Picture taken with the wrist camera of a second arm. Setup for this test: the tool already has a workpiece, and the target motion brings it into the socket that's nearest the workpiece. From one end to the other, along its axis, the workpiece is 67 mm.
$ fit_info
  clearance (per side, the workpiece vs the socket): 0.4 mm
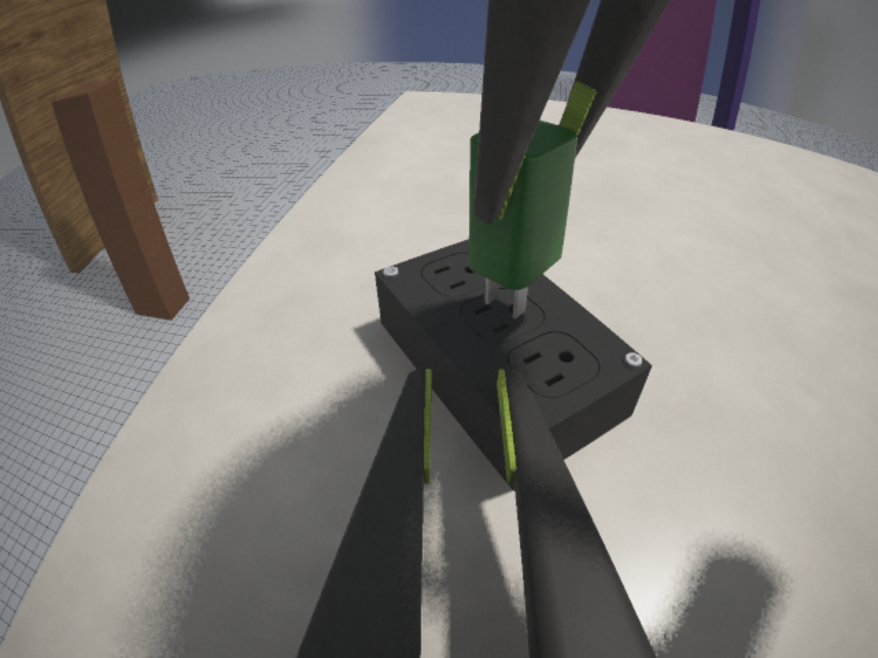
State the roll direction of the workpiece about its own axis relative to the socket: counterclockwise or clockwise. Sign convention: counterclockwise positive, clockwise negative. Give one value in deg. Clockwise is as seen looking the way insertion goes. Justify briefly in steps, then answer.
Across its tip, its midline runs from (497, 293) to (528, 308)
Matched to the socket, that would run from (501, 290) to (524, 310)
So it's rolled about 18° counterclockwise
So: 18
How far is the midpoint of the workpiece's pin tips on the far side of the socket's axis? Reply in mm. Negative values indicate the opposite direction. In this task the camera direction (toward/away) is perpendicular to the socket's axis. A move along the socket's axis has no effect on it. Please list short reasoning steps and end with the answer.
Tip at (512, 300), socket at (502, 313)
Gap along the axis ≈ 8.4 mm
Pushed straight in, it lands at (511, 317)
Its miss has a component of 3.0 px toward the camera
Scale that way ≈ 1.66 px/mm
Offset = 3.0 / 1.66 = 1.8 mm
So: -1.8
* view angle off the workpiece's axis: 51°
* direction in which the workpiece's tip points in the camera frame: [0.02, 0.72, 0.69]
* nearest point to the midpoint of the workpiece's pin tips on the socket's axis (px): (503, 296)
